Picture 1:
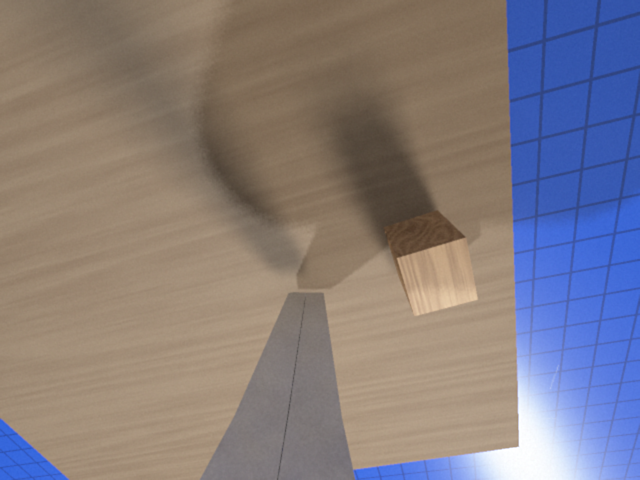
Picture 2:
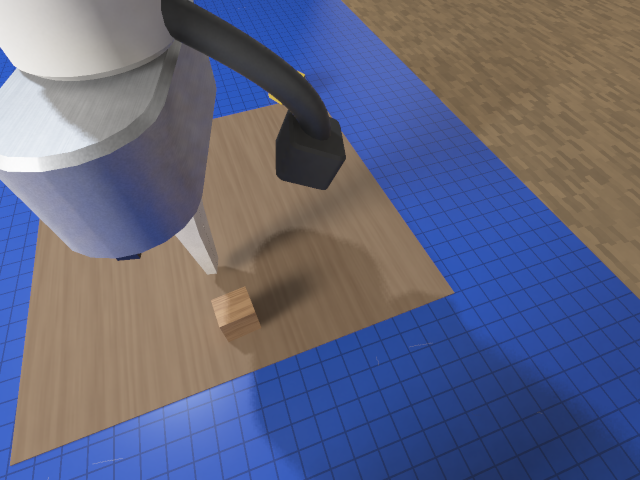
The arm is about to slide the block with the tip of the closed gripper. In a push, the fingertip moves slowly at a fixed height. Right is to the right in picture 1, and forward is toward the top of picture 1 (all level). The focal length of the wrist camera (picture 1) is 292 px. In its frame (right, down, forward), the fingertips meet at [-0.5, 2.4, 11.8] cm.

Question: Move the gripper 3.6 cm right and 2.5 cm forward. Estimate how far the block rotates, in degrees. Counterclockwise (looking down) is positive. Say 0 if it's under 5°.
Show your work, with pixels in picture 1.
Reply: The push goes from [306, 298] to [404, 244].
In picture 1, it goes mostly right.
The center of mass is at [426, 260]. Projected to the push's height, it's at [421, 252].
The push's line passes above the center of mass.
Pushing right, above the center of mass, turns it clockwise.
Answer: -22

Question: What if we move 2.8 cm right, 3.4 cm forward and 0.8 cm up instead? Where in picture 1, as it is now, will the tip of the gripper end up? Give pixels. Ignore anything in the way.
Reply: [387, 228]

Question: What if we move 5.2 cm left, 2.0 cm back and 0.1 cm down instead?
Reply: [189, 332]

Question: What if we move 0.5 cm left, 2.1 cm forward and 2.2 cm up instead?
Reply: [284, 284]
